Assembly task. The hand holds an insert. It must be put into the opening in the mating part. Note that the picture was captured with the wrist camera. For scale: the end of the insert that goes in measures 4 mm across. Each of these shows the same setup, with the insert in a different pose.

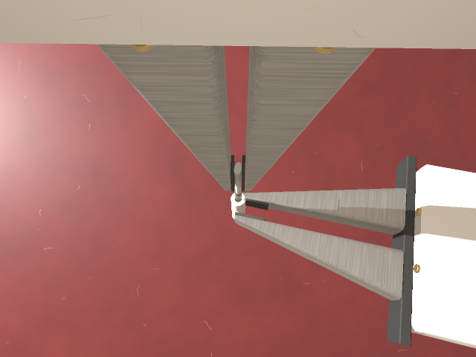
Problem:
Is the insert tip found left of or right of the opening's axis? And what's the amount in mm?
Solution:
0.0 mm

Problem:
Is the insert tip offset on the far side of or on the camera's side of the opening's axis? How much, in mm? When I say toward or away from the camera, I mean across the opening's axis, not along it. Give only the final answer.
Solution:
far side, 0.1 mm
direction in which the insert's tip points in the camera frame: [0.01, 0.38, 0.93]

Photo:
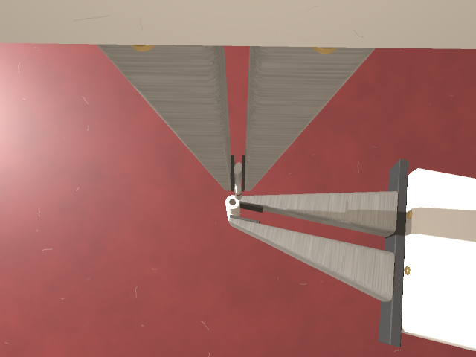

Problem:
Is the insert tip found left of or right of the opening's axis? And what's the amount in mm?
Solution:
right, 3.6 mm

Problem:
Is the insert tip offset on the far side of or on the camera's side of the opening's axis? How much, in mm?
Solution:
far side, 0.6 mm
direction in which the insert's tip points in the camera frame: [0.01, 0.38, 0.93]

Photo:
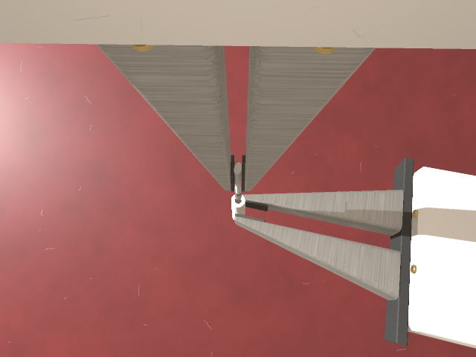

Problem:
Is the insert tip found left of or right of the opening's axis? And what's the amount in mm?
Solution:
0.0 mm

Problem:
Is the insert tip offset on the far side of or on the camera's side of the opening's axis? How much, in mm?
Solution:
0.0 mm
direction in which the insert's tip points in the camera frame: [0.01, 0.38, 0.93]

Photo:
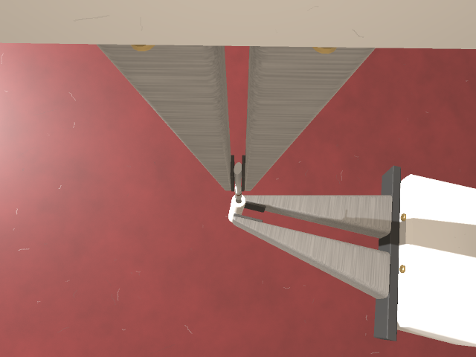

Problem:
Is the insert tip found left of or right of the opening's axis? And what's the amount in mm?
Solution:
left, 0.9 mm

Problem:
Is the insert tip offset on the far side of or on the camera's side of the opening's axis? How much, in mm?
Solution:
camera's side, 2.1 mm
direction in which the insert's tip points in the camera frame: [0.01, 0.38, 0.93]

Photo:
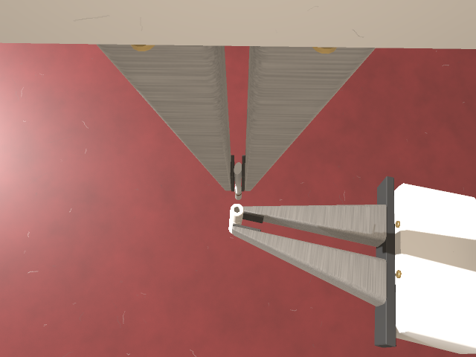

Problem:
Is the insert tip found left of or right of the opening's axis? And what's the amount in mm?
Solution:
left, 0.3 mm

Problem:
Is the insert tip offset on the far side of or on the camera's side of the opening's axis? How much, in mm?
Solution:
camera's side, 1.7 mm
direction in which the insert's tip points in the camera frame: [0.01, 0.38, 0.93]

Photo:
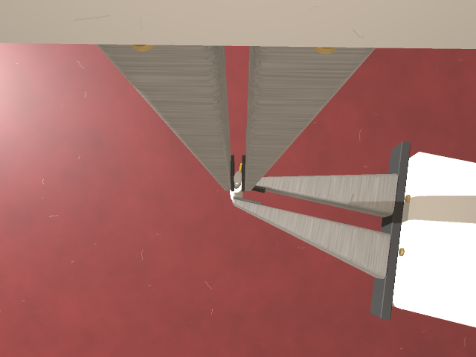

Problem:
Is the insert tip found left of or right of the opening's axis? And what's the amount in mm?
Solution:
right, 0.9 mm

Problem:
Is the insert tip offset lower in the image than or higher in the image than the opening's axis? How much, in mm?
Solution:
lower, 1.0 mm
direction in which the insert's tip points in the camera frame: [0.00, 0.09, 1.00]

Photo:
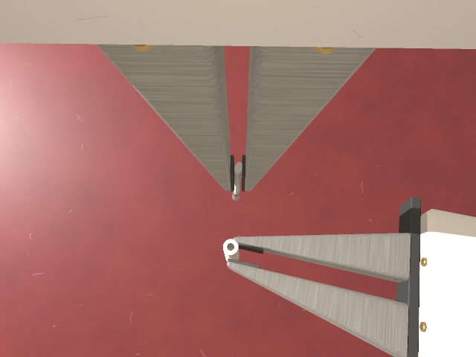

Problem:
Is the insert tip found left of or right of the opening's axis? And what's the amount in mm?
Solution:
right, 2.7 mm

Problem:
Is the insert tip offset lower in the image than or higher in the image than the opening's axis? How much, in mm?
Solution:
higher, 29.4 mm
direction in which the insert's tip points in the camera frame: [-0.04, 0.39, 0.92]
